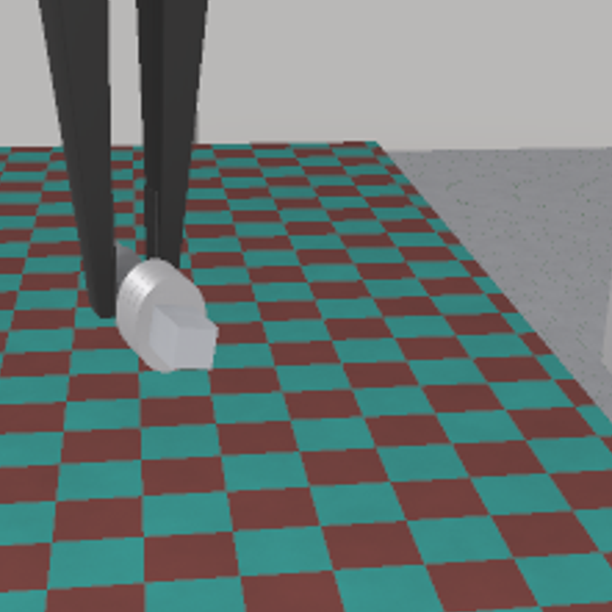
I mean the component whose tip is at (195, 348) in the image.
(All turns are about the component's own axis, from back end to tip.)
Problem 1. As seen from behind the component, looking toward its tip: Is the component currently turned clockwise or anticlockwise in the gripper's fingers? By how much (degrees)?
9° anticlockwise
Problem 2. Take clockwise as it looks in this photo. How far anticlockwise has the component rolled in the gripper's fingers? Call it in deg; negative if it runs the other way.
-9
